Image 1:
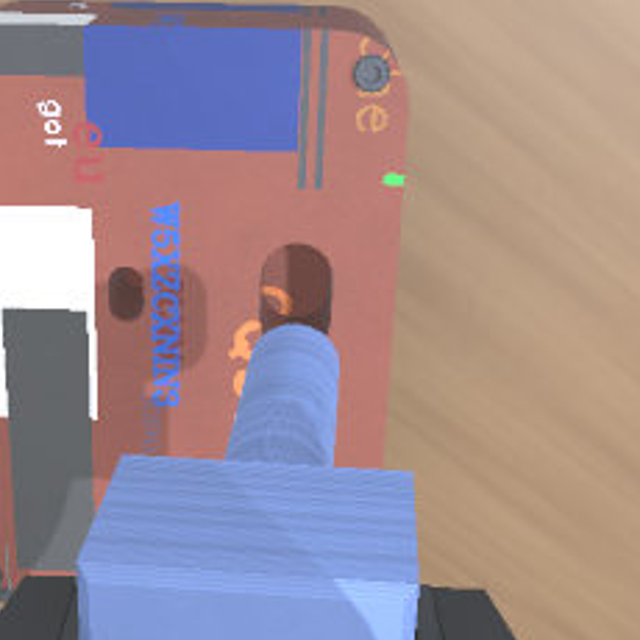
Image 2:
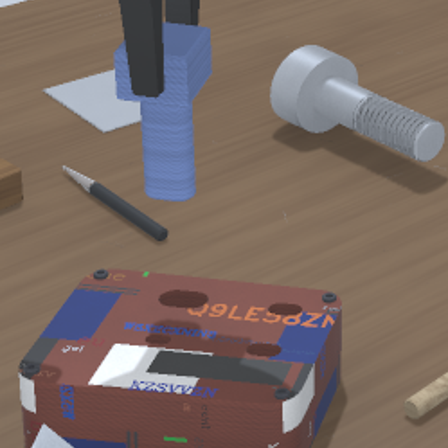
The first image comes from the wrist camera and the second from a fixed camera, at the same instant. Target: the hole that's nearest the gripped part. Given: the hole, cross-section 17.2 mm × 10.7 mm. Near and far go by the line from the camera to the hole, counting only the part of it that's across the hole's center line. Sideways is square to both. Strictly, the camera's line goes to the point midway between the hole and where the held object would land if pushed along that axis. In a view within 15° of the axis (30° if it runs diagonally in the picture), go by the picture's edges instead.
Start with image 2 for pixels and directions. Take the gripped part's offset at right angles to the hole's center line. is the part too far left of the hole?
yes
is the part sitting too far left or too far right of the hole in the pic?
too far left
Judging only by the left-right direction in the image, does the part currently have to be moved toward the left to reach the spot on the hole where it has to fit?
No
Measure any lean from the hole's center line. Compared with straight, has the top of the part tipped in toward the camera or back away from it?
It has tipped 3.0 degrees in toward the camera.
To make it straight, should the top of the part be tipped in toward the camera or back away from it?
It should be tipped 3.0 degrees back away from the camera.
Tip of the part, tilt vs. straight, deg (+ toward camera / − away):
-3.0°
